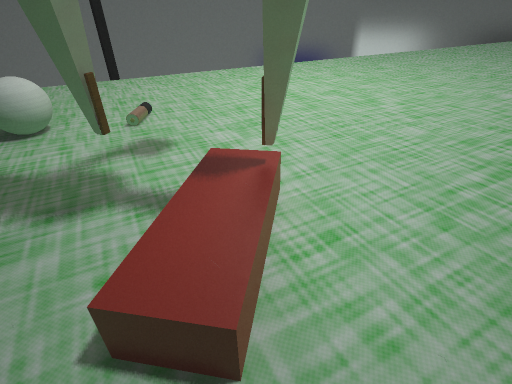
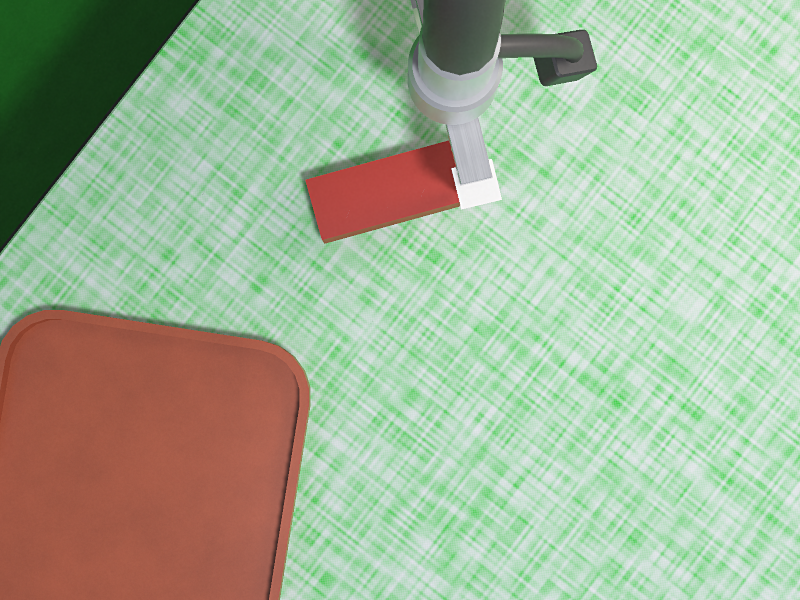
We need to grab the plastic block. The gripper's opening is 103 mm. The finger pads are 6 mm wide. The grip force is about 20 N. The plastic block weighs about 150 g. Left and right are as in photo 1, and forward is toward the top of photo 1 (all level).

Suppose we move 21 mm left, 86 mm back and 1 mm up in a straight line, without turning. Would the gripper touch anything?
No
